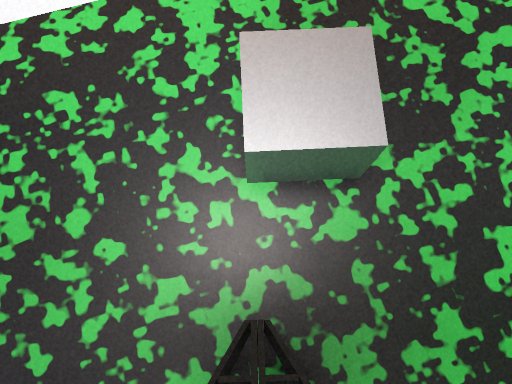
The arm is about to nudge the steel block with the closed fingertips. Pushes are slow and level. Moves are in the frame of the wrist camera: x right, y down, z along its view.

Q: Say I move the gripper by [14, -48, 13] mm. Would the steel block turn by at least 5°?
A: No
